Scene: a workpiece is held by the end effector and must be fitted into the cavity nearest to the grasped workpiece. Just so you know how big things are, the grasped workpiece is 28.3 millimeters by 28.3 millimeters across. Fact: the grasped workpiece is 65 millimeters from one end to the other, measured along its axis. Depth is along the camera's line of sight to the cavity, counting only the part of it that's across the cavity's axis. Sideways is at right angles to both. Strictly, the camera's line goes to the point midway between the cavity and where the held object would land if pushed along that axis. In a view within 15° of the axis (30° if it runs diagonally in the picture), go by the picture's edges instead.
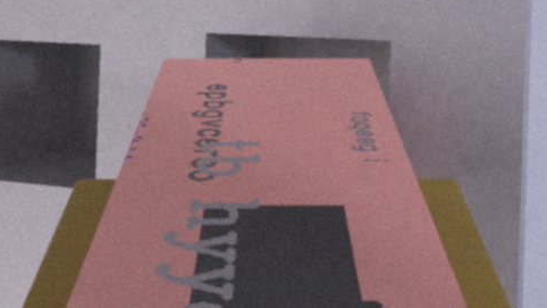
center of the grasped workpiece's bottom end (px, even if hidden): (266, 151)
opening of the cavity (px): (292, 131)
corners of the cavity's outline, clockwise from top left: (205, 32), (391, 40), (384, 237), (199, 218)
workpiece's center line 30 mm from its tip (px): (266, 268)
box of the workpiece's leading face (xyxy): [169, 61, 364, 237]
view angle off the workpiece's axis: 24°
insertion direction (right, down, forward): [0.27, 0.02, 0.96]
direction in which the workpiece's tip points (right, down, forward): [0.00, -0.24, 0.97]
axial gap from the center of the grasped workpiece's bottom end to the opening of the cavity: 17 mm
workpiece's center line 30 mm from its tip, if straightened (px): (192, 195)
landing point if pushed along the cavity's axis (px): (294, 135)
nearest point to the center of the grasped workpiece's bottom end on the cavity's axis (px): (264, 147)
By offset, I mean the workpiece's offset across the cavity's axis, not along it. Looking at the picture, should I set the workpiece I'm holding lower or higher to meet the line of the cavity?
higher
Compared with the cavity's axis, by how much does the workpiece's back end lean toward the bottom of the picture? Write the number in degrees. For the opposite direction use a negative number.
21
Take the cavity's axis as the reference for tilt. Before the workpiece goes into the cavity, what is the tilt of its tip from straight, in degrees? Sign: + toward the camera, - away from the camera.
-5°
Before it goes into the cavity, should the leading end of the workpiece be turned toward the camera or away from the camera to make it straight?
toward
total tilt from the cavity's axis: 21°
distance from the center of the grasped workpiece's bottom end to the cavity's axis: 1 mm
